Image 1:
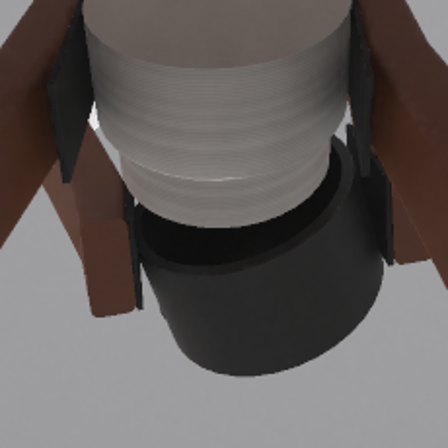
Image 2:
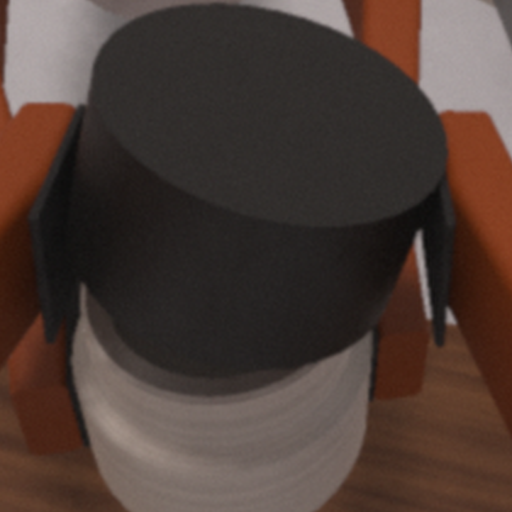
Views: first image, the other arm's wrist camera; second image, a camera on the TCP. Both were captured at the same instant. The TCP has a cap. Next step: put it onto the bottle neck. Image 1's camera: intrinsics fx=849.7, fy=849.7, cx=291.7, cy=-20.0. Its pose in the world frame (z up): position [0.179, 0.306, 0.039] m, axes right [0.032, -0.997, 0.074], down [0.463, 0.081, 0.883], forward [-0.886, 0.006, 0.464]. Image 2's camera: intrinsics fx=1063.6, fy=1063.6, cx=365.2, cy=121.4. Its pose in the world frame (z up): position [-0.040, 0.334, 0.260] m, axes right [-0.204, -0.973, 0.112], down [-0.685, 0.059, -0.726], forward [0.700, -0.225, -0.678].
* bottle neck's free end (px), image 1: x=226, y=155
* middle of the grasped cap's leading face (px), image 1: x=240, y=190
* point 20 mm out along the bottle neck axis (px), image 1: x=230, y=235
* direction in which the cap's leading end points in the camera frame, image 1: [-0.27, -0.89, -0.37]
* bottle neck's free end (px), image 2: x=219, y=281
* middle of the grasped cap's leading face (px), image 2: x=234, y=241
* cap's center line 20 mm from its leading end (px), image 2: x=269, y=125
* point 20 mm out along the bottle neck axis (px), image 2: x=211, y=185
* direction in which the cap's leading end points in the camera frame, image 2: [-0.29, 0.78, 0.55]
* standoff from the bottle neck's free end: 8.8 mm
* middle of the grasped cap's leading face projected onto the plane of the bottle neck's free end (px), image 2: x=237, y=281
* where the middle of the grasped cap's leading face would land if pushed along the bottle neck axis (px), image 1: x=239, y=154

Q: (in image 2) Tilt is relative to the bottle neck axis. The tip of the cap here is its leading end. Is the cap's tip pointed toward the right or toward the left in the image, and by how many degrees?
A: Toward the left, 15°

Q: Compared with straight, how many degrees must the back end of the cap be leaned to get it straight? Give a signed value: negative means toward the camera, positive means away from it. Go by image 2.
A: -7°

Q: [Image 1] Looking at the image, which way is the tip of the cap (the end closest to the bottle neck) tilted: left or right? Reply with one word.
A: left

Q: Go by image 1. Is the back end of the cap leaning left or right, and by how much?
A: Right, 15°
